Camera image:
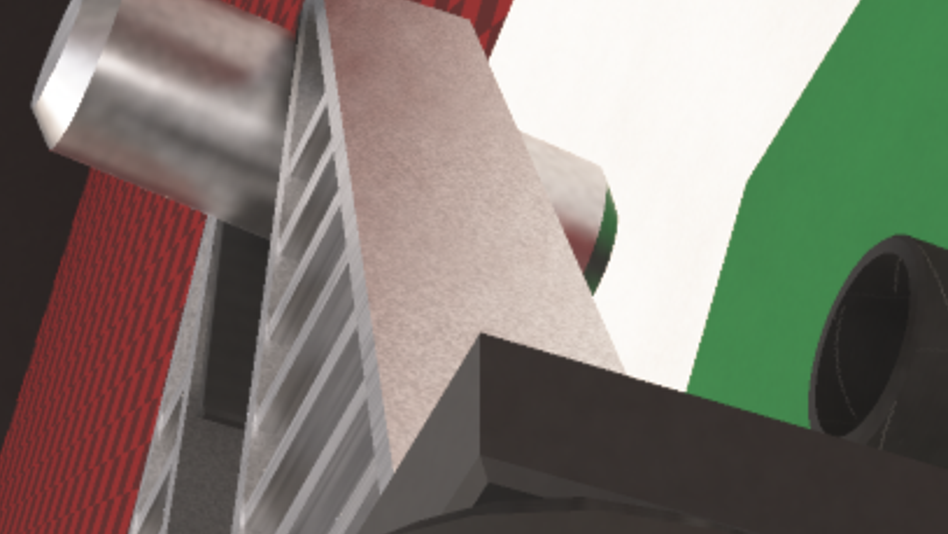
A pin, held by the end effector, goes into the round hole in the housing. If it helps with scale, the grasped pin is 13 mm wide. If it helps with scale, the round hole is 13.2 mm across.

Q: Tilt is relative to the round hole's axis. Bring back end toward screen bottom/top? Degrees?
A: Toward screen bottom, 4.0°

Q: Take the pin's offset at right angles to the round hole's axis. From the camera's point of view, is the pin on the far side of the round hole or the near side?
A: The far side

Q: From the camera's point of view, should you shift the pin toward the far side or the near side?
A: The near side

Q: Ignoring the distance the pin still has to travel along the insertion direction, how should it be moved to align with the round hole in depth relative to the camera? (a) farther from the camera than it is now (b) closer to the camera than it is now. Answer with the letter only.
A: b

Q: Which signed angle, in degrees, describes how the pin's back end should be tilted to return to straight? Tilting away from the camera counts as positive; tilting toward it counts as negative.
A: +2.1°

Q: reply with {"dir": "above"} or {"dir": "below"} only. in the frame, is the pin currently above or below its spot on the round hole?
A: {"dir": "below"}

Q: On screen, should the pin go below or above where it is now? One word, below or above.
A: above

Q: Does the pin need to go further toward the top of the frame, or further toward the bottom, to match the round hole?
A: Further toward the top
